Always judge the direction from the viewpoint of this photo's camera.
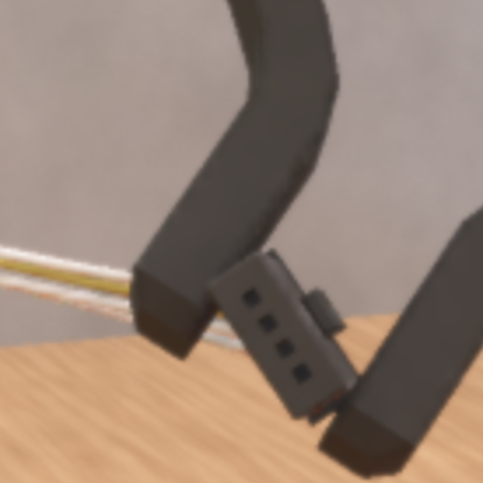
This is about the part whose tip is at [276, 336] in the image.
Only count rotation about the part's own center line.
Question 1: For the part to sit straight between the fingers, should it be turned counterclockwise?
yes

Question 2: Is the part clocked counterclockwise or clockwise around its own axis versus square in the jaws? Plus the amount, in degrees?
clockwise, 23.1°
